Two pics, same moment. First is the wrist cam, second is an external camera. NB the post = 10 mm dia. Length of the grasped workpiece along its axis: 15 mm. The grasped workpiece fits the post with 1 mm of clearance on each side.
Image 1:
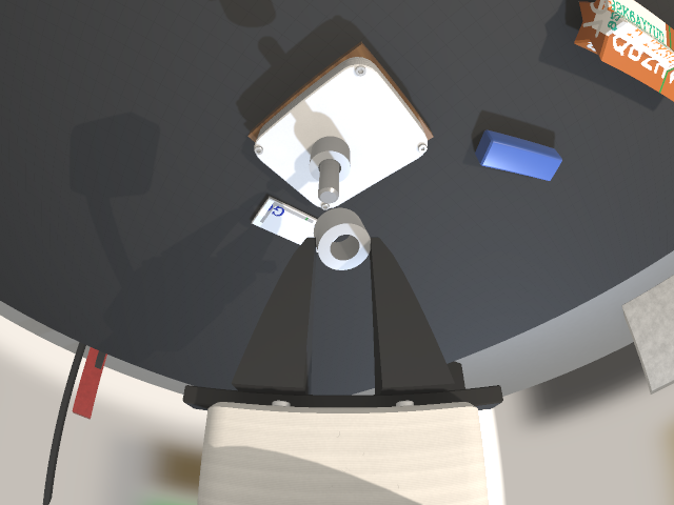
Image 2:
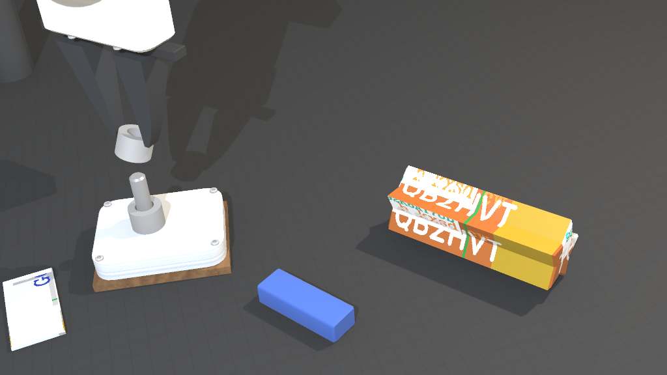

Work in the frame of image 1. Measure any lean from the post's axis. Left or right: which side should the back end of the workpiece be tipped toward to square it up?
Left

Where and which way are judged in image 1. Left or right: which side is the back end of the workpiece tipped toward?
Right

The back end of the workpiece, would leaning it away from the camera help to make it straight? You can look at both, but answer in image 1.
Yes

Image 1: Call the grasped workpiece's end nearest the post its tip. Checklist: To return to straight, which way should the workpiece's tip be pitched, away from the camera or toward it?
The tip should be pitched 19° toward the camera.

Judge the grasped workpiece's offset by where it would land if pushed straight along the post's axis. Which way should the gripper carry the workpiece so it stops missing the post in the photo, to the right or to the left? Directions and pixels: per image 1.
It should carry it to the left.

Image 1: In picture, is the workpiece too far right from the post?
Yes

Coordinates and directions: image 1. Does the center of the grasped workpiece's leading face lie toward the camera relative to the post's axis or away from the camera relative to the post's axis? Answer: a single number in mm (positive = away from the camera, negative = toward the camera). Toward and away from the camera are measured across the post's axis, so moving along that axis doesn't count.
2.7
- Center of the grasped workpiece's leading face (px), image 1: (338, 230)
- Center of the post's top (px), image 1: (328, 197)
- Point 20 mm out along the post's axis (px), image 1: (326, 228)
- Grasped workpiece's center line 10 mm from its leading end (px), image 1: (342, 241)
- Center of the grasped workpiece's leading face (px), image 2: (132, 154)
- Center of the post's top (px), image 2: (136, 175)
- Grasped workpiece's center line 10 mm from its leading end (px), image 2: (135, 140)
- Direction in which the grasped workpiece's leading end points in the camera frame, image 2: [-0.27, 0.87, 0.42]
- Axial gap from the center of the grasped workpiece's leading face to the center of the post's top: 18.6 mm
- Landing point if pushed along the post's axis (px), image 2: (139, 180)
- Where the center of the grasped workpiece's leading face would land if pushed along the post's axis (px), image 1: (338, 201)
